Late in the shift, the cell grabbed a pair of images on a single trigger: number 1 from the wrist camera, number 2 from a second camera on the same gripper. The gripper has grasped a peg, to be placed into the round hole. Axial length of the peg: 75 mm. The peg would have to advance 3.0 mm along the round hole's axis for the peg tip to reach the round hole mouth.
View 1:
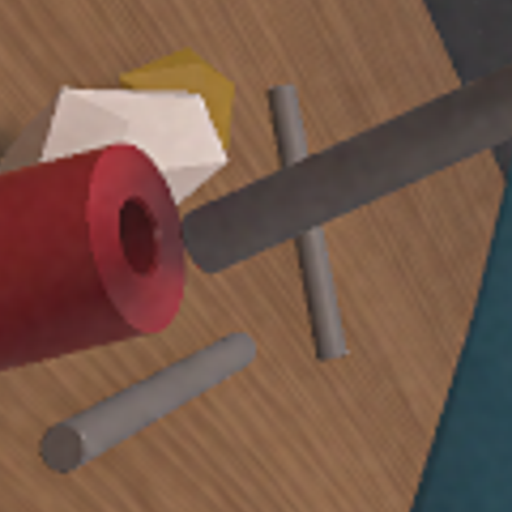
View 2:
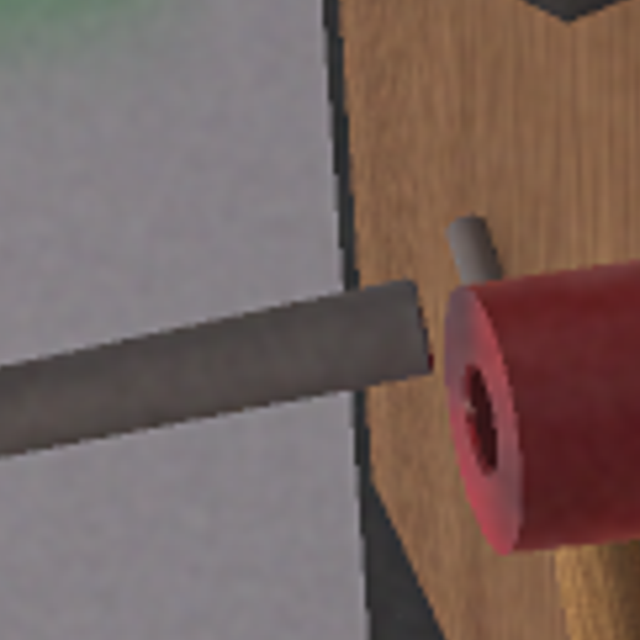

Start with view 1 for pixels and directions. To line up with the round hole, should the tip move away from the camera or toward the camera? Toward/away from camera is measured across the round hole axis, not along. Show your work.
View 1: tip at (198, 243), round hole at (140, 236)
View 2: tip at (424, 325), round hole at (479, 419)
Let g be the gap along the axis, d the offset away from view 1's camera, and s the offset downward in view 1
s ≈ 2.5 mm
In view 1 it looks 6.0 mm out along the axis: 0.9 g + 0.44 d = 6.0
In view 2 it looks -8.0 mm across the axis (down is positive): -0.97 d - 0.26 s = -8.0
Solving: g = 3.0 mm, d = 7.6 mm
=> toward
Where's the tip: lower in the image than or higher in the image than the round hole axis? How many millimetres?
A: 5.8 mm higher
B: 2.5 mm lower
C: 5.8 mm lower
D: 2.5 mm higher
B
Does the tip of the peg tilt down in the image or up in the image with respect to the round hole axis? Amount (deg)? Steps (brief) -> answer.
Tip at (198, 243)
30 mm back along its center line: (428, 138)
If it were straight, that would be at (443, 181)
The difference has a component of 45.5 px up in the image
At about 8.62 px/mm, that's 45.5 / 8.62 = 5.3 mm
Its back end leans asin(5.3 / 30) = 10° that way, so its tip points down in the image
=> down, 10°
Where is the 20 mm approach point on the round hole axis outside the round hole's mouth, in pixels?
(311, 192)
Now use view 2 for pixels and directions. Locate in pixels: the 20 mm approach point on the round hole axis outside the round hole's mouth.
(218, 452)
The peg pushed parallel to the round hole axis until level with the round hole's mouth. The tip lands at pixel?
(464, 319)
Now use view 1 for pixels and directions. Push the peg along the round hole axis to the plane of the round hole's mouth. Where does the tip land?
(174, 250)
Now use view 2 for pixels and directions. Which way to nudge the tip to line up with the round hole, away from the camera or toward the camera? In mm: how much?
away, 0.2 mm
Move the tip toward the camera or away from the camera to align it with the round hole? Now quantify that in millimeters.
away, 0.2 mm
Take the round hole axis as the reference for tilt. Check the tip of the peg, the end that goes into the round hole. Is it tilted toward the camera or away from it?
Toward the camera
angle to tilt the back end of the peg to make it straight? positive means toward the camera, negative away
+10°
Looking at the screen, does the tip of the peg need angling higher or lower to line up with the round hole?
Lower
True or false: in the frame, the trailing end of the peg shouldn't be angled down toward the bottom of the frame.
True
